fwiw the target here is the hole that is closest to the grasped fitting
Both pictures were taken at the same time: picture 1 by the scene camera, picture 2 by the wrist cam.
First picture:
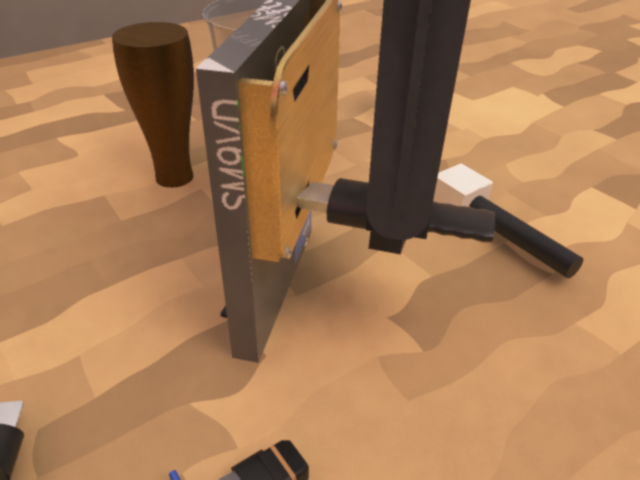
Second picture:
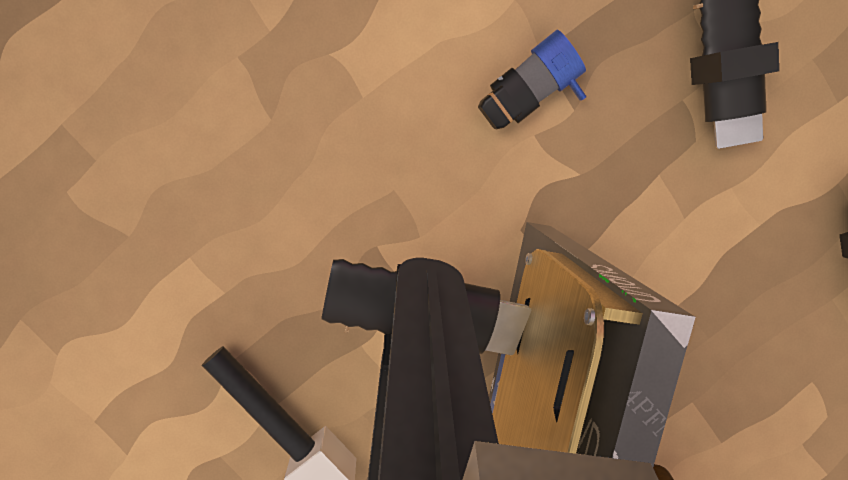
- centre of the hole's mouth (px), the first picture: (302, 200)
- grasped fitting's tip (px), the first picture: (304, 195)
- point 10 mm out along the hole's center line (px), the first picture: (328, 204)
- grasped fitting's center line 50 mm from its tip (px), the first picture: (439, 217)
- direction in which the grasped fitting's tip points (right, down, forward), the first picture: [-0.96, -0.18, 0.22]
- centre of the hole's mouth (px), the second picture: (522, 324)
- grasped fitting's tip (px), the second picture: (521, 328)
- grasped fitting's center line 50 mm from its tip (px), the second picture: (380, 300)
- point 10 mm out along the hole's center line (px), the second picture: (494, 320)
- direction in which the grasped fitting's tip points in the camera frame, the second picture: [0.97, 0.21, 0.11]
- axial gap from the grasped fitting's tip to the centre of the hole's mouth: 0.7 mm
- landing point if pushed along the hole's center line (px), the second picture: (523, 329)
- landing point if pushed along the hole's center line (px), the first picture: (303, 194)
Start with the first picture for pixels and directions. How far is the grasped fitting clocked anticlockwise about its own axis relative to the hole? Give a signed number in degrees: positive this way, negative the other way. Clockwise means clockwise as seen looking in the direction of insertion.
-16
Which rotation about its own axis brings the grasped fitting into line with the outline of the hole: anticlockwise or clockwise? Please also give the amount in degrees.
anticlockwise, 16°
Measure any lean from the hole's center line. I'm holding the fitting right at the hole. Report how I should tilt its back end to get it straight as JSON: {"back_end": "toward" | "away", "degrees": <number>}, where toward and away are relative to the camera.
{"back_end": "away", "degrees": 3}
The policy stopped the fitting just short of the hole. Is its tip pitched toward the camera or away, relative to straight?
Its tip is pitched away from the camera.
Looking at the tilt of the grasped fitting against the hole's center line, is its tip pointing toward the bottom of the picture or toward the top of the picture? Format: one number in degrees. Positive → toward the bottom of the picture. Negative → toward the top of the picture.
-1
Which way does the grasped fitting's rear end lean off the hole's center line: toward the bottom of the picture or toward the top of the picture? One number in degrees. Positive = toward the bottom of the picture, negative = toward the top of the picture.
1
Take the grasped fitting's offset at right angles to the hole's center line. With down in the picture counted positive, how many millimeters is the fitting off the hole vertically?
-2.2 mm
